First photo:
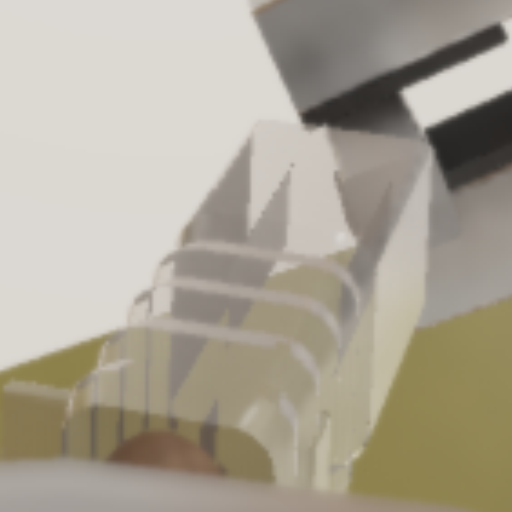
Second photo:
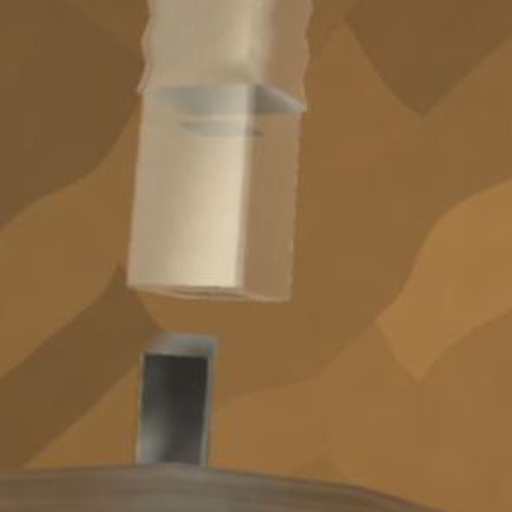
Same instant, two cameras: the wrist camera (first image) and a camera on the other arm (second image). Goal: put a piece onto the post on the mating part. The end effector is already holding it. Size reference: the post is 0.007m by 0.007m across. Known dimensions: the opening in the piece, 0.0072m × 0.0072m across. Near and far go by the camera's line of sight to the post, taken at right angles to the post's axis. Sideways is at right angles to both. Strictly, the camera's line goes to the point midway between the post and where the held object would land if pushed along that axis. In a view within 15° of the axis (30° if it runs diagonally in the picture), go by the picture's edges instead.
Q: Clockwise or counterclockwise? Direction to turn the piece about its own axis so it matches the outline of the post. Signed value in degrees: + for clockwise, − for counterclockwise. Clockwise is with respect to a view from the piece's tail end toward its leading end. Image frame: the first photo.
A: -23
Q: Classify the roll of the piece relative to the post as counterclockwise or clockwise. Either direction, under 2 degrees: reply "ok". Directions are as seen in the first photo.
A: Clockwise
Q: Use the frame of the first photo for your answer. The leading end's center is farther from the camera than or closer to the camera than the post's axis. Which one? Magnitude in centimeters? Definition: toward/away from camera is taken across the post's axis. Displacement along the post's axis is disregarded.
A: Closer, 0.24 cm
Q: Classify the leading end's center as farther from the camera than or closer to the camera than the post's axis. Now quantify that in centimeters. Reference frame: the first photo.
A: Closer, 0.24 cm
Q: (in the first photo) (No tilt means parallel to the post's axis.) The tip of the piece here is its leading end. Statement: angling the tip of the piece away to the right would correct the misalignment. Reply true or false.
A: false
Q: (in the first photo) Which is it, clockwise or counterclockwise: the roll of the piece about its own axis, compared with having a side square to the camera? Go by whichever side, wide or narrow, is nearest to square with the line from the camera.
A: Counterclockwise
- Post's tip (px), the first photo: [403, 208]
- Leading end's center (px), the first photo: [338, 214]
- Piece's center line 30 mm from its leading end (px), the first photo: [230, 417]
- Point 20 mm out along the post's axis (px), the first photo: [441, 299]
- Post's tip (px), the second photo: [179, 343]
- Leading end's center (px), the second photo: [209, 294]
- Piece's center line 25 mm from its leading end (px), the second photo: [226, 52]
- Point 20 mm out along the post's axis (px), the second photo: [191, 136]
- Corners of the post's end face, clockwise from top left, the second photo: [147, 331], [217, 335], [213, 357], [138, 352]
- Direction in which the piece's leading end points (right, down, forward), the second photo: [-0.06, 0.97, -0.25]
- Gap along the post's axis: 0.38 cm
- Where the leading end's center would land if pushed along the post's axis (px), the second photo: [207, 332]
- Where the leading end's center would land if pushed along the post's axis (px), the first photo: [333, 198]
